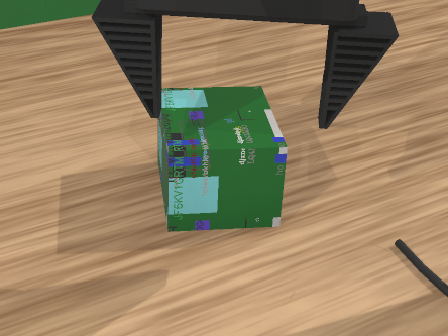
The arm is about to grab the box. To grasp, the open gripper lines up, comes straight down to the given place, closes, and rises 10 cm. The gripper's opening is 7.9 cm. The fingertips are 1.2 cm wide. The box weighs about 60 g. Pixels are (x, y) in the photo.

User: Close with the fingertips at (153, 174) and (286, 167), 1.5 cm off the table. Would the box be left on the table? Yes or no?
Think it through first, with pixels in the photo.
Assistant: Way in: clear.
The fingers overlap it by 3.6 cm from their tips.
Width at the pads: 6.2 cm
Once gripped, the pads press on it head-on.
Weight: about 60 g
Center of mass: (216, 155), 0.1 cm horizontally from the middle of where it's gripped
The pads can hold that.
Answer: No
